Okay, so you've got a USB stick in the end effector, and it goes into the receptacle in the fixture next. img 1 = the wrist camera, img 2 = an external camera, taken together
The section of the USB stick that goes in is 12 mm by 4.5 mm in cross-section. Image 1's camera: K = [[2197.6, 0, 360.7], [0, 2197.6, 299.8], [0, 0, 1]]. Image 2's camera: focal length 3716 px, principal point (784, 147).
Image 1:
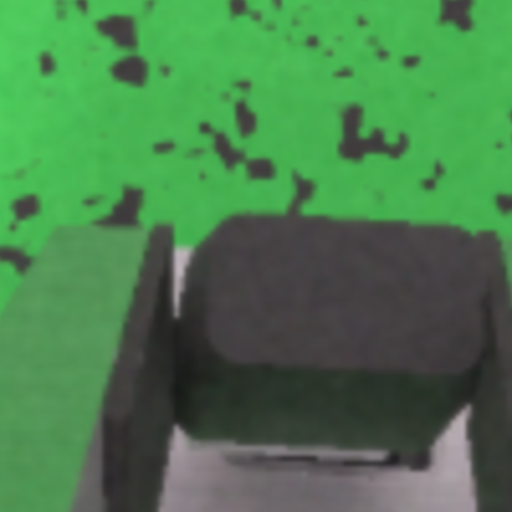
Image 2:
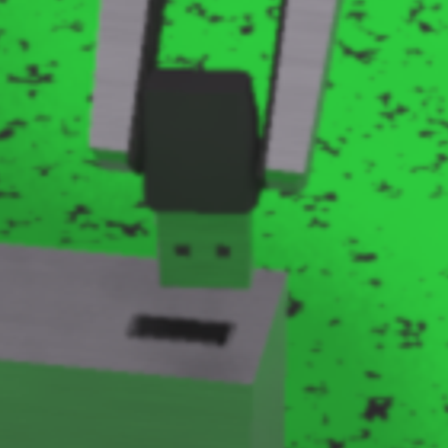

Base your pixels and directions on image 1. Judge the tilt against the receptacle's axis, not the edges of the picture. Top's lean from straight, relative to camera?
3.8° toward the camera.
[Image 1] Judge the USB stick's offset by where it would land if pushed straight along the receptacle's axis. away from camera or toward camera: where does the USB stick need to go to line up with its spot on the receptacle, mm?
away from camera, 2 mm
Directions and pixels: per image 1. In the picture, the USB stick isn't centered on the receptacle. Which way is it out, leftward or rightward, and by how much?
Leftward, 3 mm
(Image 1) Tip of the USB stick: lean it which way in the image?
Right
